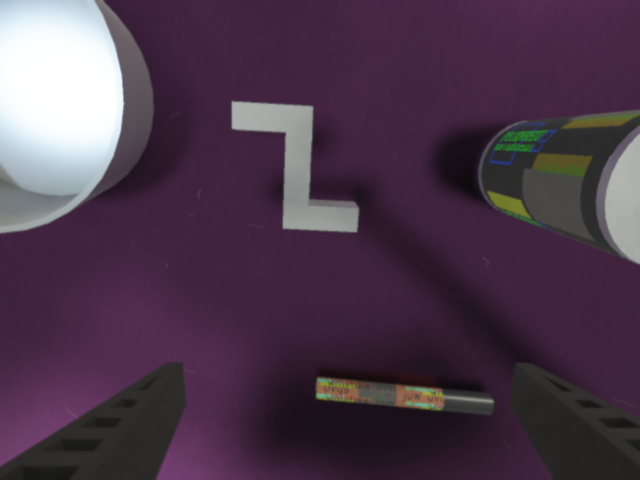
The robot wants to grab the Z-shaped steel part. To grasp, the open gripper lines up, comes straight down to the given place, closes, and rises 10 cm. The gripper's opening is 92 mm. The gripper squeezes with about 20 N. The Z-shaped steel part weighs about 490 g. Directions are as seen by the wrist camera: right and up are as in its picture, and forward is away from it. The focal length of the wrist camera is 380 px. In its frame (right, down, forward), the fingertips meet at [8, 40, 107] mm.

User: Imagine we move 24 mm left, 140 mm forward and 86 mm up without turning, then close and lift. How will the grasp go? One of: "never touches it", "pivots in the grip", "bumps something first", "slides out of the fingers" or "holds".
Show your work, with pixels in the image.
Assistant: Open fingertips: [224, 168] and [366, 169]
Their height above the table: 21 mm
Way in: clear.
The fingers overlap it by 7 mm from their tips.
Width at the pads: 16 mm
Once gripped, the pads press on it head-on.
Weight: about 490 g
Center of mass: [298, 168], 1 mm horizontally from the middle of where it's gripped
The pads can hold that.
Answer: holds

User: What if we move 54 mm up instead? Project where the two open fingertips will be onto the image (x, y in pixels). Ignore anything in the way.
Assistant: [184, 189] and [512, 192]

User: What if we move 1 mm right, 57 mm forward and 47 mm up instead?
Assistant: [233, 222] and [447, 224]

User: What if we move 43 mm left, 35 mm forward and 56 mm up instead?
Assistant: [101, 198] and [348, 200]

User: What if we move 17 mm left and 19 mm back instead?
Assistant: [81, 414] and [480, 414]

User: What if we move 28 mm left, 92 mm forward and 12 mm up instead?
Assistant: [193, 293] and [369, 294]

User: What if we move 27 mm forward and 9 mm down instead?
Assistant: [211, 379] and [473, 380]

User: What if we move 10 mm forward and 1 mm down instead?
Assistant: [196, 374] and [496, 375]
